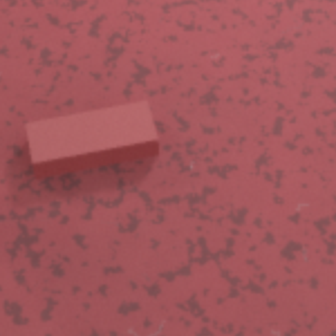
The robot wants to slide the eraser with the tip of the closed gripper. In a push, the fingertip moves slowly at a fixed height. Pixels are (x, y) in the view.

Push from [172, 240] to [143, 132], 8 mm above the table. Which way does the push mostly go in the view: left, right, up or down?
up

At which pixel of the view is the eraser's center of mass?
[92, 139]

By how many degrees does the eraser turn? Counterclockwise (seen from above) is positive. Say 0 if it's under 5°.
22
